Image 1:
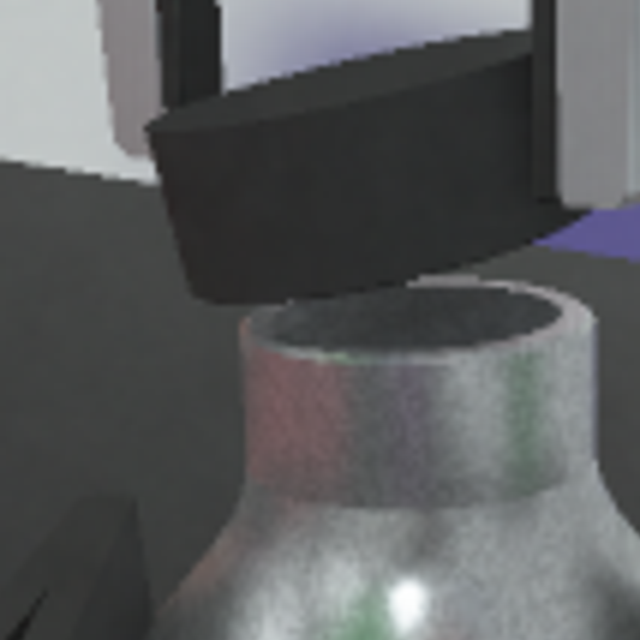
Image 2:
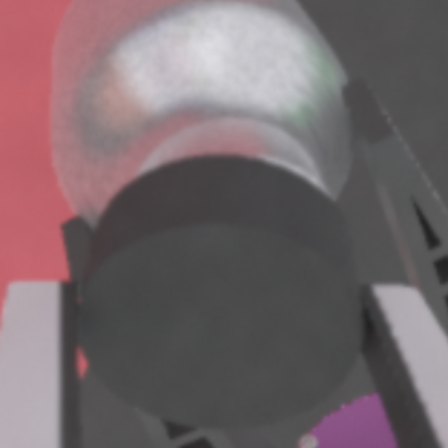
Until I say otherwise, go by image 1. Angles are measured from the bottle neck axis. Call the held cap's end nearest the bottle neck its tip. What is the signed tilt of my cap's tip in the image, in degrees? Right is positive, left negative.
12°
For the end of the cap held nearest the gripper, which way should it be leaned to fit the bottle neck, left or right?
right
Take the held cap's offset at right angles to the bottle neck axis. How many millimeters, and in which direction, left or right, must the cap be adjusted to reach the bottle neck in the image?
1.4 mm, right
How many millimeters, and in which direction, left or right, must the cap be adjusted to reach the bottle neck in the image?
1.4 mm, right
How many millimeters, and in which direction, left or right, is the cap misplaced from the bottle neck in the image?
1.4 mm, left
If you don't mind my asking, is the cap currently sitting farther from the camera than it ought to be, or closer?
farther
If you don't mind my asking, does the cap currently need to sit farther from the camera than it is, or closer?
closer
